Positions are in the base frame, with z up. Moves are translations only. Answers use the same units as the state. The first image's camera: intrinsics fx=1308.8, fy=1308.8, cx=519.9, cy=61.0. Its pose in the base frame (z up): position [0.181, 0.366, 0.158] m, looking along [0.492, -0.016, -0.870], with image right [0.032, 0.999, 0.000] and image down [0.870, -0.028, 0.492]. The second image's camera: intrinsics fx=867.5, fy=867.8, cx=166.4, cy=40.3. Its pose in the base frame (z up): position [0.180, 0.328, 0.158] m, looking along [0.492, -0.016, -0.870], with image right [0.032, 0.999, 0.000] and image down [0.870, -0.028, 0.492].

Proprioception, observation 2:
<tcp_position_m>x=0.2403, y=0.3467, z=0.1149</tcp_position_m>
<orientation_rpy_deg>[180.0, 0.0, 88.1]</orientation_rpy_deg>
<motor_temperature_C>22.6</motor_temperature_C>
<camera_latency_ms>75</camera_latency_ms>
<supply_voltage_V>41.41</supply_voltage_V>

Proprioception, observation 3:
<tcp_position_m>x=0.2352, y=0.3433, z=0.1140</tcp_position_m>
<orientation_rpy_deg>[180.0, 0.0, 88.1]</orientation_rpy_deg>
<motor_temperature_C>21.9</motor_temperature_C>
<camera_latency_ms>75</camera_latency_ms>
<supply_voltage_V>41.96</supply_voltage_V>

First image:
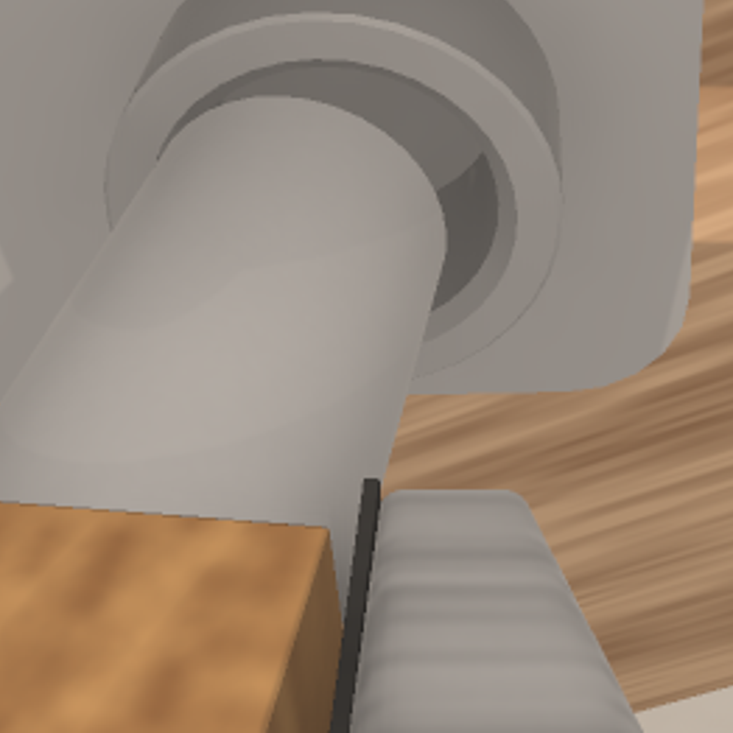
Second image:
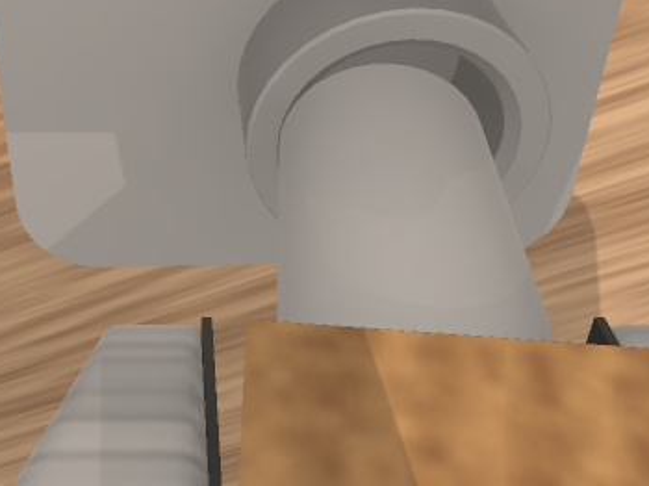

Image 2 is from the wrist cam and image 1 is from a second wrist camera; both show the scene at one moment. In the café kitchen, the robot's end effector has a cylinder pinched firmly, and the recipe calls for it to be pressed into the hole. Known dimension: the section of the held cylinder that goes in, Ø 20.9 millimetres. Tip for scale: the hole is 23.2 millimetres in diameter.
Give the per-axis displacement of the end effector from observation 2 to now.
x=-0.0051, y=-0.0034, z=-0.0009
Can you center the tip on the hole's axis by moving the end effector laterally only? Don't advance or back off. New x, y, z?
x=0.2357, y=0.3456, z=0.1140
